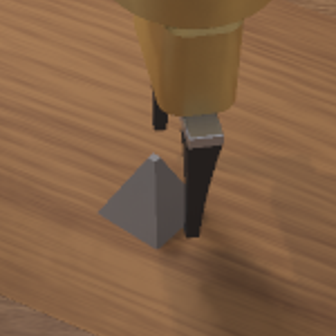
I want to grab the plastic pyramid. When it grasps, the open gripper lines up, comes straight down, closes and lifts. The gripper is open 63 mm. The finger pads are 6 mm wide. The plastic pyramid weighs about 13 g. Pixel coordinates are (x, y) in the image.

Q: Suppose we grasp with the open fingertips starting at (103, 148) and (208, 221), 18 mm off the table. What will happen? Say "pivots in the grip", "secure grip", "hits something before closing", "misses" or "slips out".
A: secure grip
